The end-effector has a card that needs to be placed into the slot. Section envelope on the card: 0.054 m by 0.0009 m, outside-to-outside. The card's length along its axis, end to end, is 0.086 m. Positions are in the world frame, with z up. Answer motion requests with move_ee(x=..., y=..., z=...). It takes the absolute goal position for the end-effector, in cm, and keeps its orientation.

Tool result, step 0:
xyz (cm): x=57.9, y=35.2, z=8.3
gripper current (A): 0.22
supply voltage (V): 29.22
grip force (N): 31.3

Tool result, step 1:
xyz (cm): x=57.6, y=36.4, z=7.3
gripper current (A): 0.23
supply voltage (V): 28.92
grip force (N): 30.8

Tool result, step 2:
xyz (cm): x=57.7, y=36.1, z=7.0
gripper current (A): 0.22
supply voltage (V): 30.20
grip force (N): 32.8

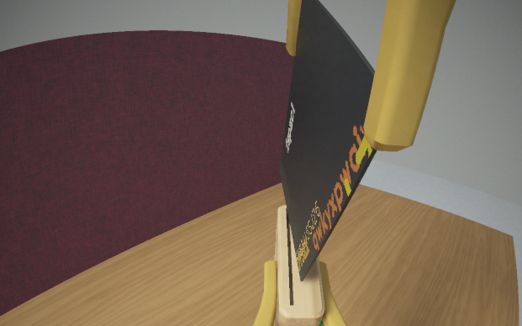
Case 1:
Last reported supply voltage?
30.20 V

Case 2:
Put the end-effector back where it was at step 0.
move_ee(x=57.9, y=35.2, z=8.3)
